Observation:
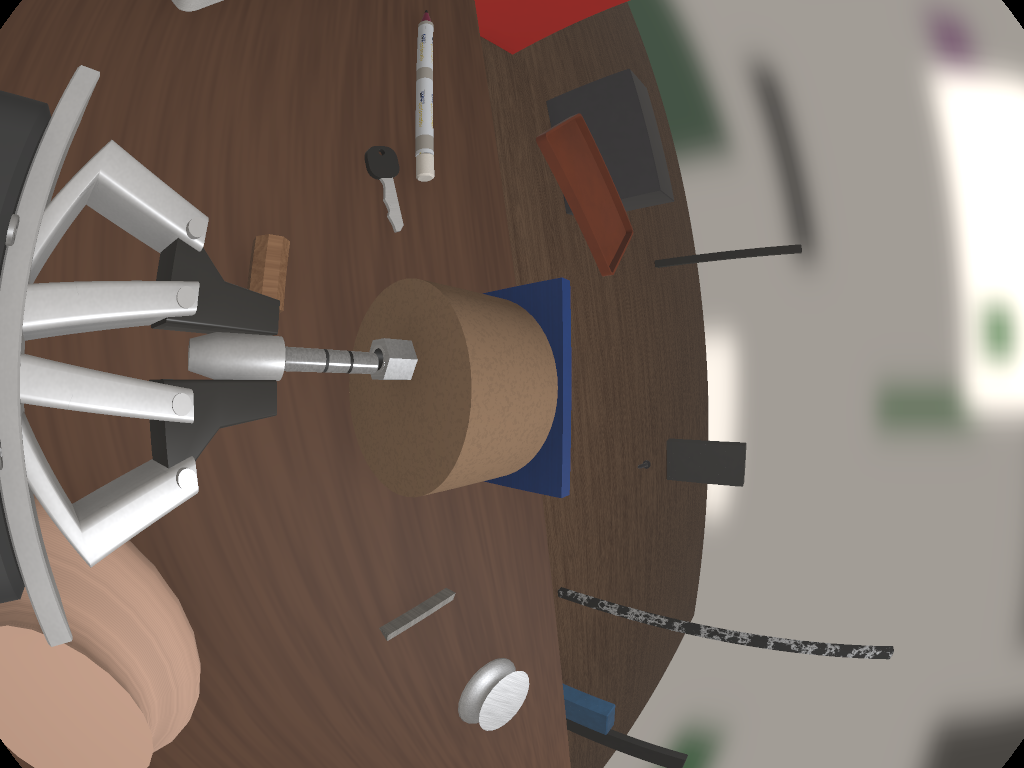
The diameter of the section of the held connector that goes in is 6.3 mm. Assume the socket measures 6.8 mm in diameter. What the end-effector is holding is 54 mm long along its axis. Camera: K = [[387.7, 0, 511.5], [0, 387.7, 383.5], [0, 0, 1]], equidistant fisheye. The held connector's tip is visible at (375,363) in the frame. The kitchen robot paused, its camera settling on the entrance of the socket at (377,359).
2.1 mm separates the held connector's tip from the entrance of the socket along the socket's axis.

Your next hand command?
Move the held connector 1.3 mm up in the image and 2.4 mm farther from the camera. Then guide it straight in.
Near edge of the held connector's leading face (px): (379,363)
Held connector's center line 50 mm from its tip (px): (205,355)
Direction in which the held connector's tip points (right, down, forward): [0.63, 0.01, 0.77]
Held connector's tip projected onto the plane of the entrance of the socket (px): (381,363)
